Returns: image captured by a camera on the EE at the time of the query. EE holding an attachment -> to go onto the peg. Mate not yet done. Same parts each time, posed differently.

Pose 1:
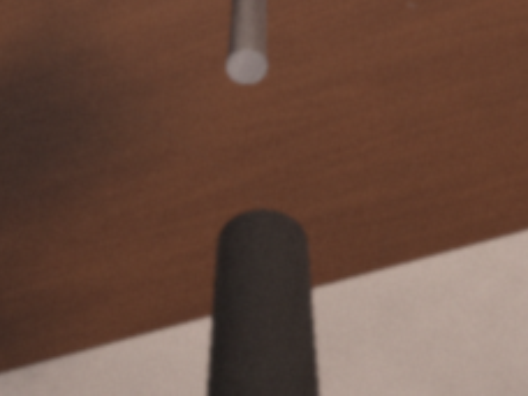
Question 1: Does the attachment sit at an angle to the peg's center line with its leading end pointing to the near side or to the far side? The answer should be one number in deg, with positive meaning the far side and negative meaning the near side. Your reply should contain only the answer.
0.0
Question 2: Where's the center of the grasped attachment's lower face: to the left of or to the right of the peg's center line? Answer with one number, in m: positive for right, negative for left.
0.0025
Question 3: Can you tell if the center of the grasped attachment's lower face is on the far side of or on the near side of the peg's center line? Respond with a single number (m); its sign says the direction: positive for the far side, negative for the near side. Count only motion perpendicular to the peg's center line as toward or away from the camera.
0.0054
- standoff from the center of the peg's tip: 0.0275 m

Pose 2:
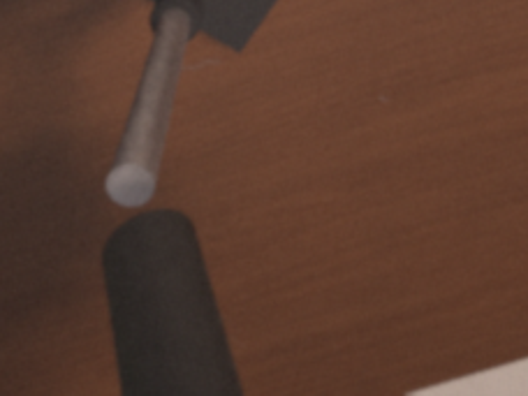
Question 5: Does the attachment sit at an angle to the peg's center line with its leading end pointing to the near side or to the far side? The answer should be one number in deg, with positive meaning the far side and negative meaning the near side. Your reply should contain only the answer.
-5.3
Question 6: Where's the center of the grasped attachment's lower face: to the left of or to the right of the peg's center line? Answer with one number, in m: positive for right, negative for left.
0.0040
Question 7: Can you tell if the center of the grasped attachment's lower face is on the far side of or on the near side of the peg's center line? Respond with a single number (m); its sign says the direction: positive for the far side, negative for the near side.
-0.0012
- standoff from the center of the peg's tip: 0.0104 m

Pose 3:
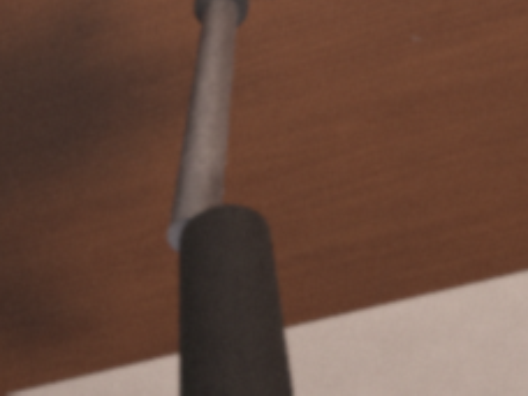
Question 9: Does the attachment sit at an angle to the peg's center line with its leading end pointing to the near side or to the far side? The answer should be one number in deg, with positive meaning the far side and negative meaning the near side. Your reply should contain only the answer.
1.0
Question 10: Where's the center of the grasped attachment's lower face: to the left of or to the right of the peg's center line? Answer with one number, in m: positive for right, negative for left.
0.0038
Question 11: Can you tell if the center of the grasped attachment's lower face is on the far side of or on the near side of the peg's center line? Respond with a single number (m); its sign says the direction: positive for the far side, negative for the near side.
-0.0013
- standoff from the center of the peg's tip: 0.0008 m

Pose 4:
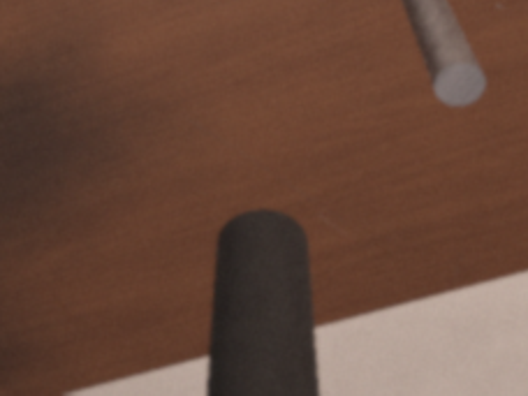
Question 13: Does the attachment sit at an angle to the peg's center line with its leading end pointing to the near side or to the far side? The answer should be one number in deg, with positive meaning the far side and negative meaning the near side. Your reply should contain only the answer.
0.0
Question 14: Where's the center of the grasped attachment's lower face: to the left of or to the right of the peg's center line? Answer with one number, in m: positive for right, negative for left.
-0.0277
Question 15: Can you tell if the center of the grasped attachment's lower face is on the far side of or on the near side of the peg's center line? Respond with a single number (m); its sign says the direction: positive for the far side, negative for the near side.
0.0118
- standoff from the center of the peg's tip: 0.0078 m

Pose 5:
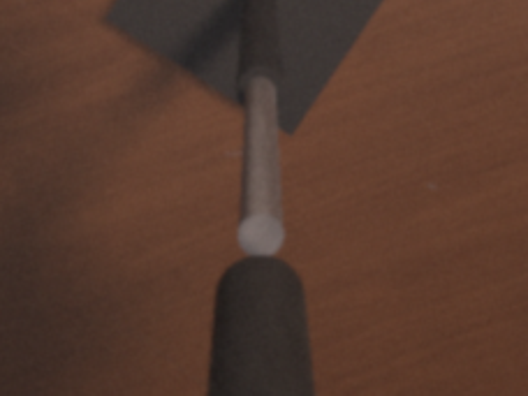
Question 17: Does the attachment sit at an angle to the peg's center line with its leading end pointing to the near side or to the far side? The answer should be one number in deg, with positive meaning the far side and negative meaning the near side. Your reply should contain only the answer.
0.0
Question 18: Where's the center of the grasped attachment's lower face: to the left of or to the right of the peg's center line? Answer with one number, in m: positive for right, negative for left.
-0.0001
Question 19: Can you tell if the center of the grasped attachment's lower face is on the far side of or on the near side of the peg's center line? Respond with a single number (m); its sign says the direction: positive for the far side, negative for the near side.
0.0000
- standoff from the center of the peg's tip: 0.0121 m

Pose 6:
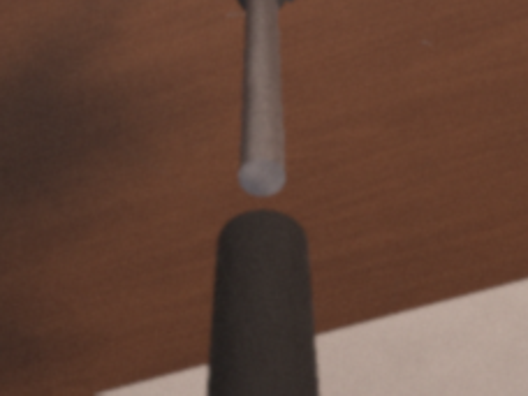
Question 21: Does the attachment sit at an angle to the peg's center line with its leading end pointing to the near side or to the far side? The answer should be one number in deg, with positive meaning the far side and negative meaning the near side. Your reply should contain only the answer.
-0.1
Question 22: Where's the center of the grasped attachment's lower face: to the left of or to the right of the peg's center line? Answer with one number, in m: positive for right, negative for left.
0.0000
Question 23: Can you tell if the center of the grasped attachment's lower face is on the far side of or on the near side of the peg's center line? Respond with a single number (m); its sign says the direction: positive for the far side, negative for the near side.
-0.0002
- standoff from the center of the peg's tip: 0.0107 m
